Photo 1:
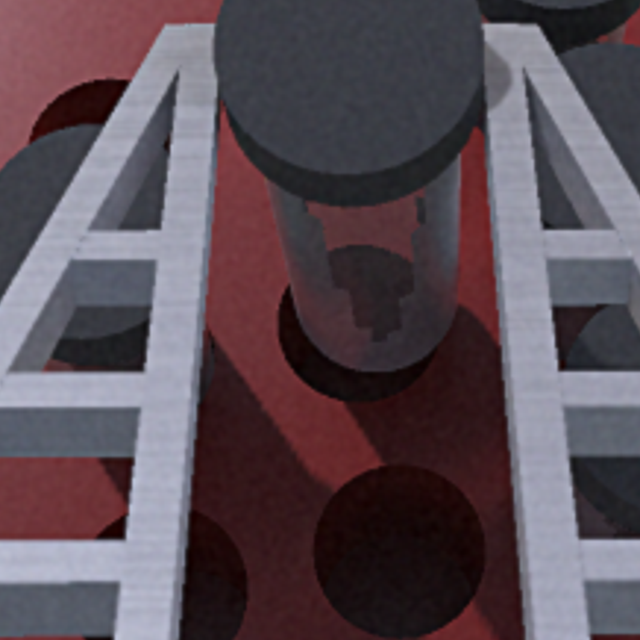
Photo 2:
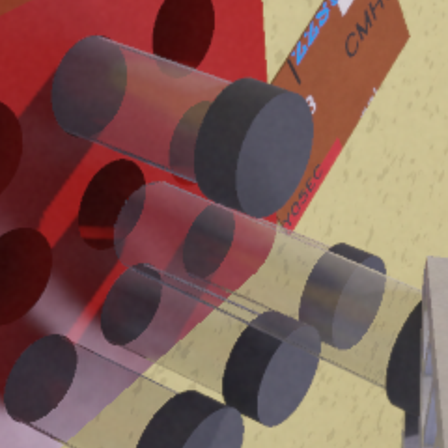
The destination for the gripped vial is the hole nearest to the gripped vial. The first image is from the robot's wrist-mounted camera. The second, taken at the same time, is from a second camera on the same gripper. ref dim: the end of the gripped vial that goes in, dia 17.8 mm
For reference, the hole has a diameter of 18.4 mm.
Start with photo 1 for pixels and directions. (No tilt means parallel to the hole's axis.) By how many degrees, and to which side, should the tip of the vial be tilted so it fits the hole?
2° to the left
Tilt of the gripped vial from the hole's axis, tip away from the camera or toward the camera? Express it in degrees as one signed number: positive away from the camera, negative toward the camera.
4
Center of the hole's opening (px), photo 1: (359, 322)
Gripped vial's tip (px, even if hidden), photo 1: (376, 293)
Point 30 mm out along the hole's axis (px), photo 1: (356, 223)
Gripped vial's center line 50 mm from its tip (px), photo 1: (358, 137)
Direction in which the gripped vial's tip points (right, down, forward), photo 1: [0.04, 0.40, 0.92]
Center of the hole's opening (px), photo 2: (113, 204)
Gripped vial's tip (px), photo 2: (145, 224)
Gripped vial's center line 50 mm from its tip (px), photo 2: (357, 319)
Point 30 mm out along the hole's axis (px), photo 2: (239, 257)
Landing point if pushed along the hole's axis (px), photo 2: (116, 212)
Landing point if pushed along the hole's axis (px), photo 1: (376, 315)
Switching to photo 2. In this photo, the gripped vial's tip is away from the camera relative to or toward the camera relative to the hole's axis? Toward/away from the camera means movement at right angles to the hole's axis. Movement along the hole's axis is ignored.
Away
